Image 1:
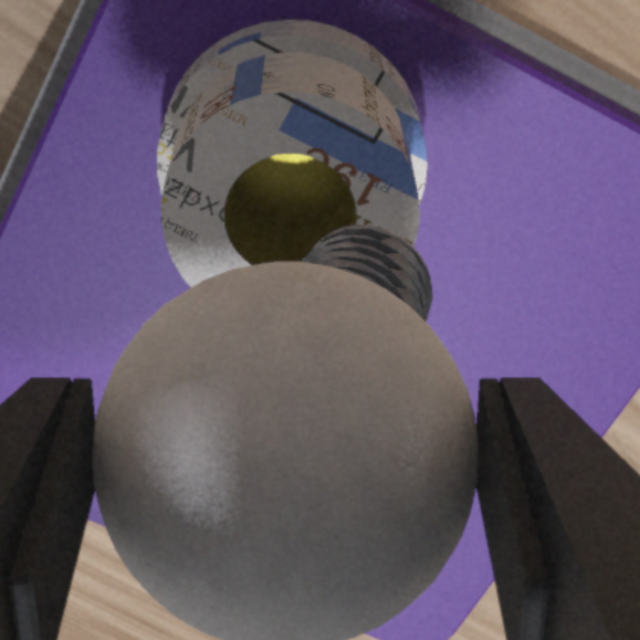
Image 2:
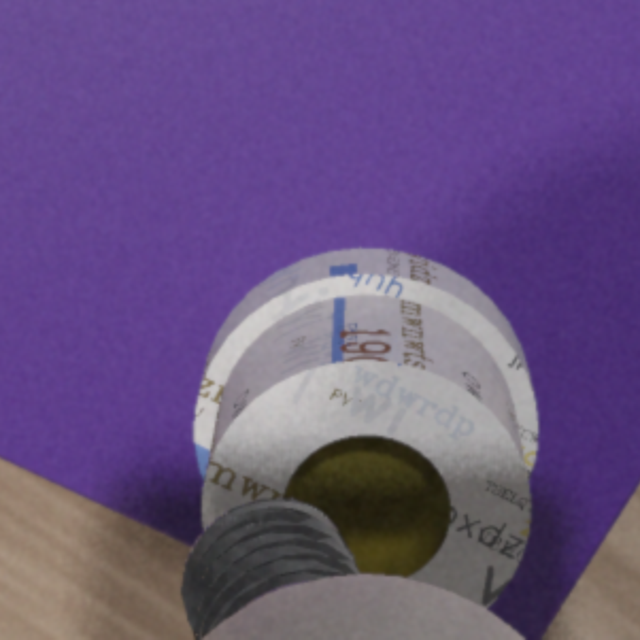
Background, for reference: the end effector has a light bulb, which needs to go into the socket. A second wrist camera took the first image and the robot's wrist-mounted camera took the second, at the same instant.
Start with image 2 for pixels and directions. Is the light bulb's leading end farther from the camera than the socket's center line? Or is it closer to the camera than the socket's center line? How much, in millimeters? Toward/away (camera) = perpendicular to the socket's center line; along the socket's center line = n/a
1.4 mm closer
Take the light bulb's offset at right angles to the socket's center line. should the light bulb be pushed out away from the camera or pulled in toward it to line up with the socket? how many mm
pushed out away from the camera, 1.4 mm
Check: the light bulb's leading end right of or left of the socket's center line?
left
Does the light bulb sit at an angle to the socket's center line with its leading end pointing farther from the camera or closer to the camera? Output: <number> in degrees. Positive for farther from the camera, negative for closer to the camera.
1
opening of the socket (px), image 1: [290, 217]
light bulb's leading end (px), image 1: [367, 283]
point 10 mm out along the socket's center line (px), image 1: [289, 255]
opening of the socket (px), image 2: [366, 512]
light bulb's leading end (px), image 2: [264, 572]
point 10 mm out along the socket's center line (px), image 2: [366, 571]
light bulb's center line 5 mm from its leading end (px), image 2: [277, 604]
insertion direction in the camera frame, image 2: [0.00, -0.28, 0.96]
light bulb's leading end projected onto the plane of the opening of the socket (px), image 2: [272, 493]
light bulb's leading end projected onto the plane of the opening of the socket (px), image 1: [363, 231]
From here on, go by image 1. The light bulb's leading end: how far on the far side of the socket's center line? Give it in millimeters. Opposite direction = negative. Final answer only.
2.1
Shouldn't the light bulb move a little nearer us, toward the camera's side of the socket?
Yes
